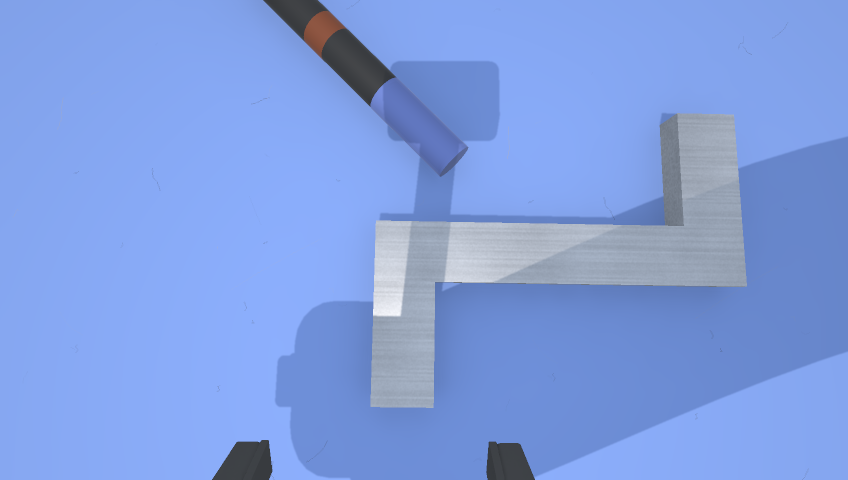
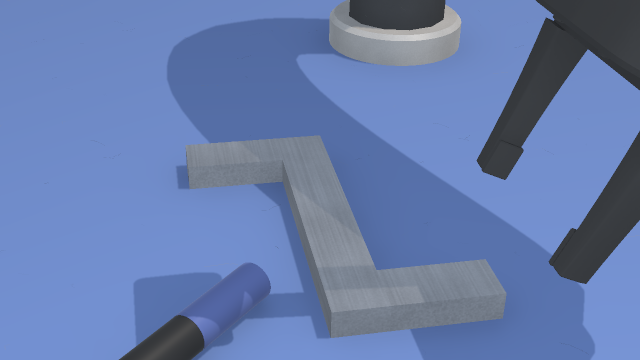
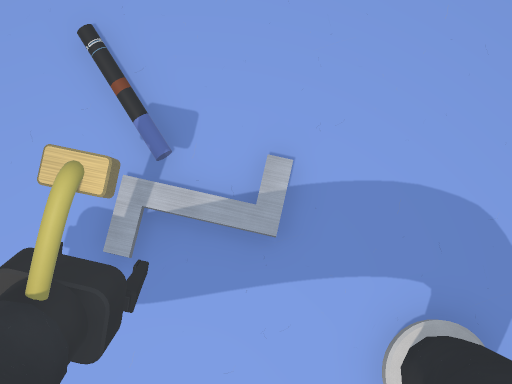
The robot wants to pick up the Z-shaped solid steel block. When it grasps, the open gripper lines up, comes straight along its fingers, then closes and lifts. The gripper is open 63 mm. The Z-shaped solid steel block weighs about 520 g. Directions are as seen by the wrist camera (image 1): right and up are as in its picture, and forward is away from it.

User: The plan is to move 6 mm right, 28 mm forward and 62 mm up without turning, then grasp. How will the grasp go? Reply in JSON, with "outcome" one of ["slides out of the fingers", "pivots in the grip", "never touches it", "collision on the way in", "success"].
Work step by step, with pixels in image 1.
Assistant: Open fingertips: (317, 241) and (492, 244)
Their height above the table: 22 mm
Way in: clear.
Between the pads: nothing. They close 8 mm short of it.
Answer: {"outcome": "never touches it"}

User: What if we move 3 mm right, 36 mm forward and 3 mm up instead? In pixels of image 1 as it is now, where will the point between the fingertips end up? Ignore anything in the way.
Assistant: (396, 399)

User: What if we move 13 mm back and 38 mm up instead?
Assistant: (374, 337)

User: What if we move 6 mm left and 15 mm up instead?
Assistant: (357, 402)
